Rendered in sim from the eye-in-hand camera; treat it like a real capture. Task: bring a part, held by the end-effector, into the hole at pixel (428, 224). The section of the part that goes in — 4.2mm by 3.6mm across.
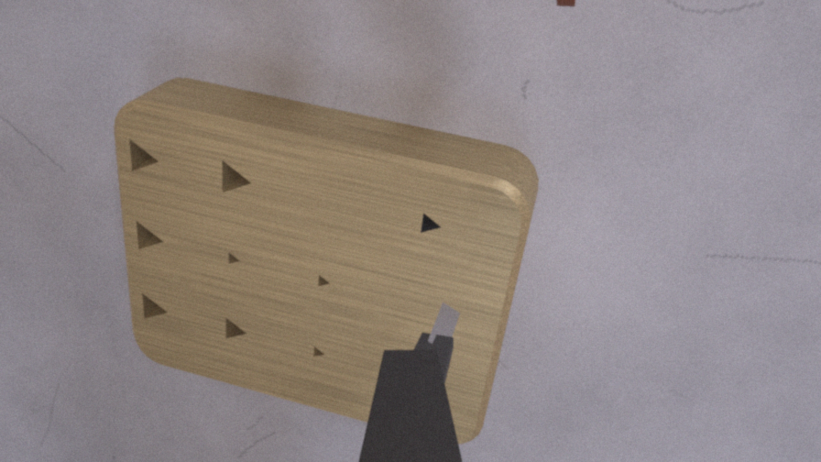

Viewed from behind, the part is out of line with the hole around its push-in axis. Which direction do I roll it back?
Clockwise
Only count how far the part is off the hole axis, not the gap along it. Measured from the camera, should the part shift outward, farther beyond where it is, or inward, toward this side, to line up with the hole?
Inward
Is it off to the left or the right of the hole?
right
